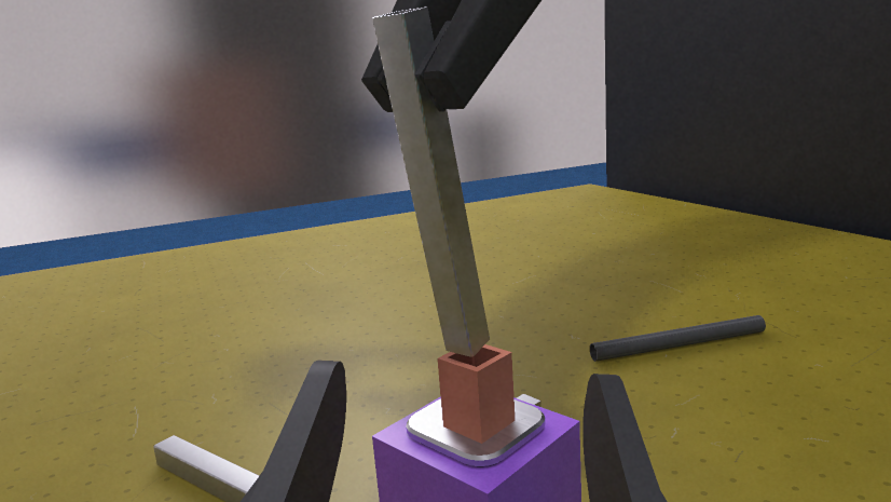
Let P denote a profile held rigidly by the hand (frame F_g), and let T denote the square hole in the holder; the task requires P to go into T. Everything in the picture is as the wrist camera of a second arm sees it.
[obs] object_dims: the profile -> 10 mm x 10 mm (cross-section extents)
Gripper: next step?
Tilt the profile's rear end 6° right and 9° to the far side, pivoting on its leading end. Turn it 6° clockwise, as seen from its rear end. Shift the profile 0.2 cm right. Then push it straight in.

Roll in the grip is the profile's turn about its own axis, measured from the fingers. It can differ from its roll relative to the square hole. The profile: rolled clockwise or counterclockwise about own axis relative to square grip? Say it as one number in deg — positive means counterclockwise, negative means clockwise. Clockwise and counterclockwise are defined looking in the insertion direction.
0

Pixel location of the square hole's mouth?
[474, 355]

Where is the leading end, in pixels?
[468, 344]

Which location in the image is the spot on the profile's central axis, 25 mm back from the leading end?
[452, 270]

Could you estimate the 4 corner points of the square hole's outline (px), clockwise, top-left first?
[447, 357], [472, 344], [501, 353], [476, 367]

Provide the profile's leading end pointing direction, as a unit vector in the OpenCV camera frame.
[0.17, 0.90, 0.40]

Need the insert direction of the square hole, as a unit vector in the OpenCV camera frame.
[0.06, 0.97, 0.24]

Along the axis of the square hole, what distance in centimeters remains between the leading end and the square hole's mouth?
0.3 cm

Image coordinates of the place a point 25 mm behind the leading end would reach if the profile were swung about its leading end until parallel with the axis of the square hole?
[462, 263]

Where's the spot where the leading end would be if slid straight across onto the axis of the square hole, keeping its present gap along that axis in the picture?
[473, 344]
